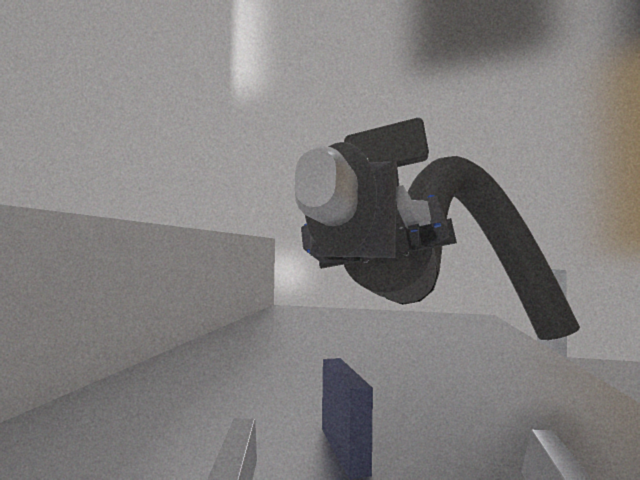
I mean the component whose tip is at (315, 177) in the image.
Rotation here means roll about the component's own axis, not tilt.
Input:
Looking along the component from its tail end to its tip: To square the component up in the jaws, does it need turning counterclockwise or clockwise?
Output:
clockwise

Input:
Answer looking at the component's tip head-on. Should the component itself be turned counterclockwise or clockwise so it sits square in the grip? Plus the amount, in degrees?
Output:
counterclockwise, 11.7°

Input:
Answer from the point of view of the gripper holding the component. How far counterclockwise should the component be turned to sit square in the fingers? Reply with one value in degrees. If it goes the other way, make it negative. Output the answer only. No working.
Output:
-11.7

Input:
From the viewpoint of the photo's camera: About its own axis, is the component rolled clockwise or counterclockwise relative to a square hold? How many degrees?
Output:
clockwise, 11.7°
